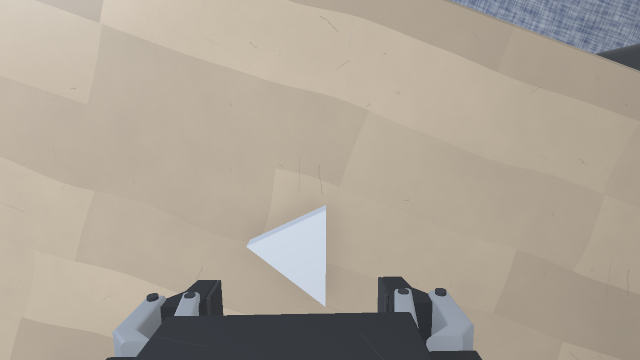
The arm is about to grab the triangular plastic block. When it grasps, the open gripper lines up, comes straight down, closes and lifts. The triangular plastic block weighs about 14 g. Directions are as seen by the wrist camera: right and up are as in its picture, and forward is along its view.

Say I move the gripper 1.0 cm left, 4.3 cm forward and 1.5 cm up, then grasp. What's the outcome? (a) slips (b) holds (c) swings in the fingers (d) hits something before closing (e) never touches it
b
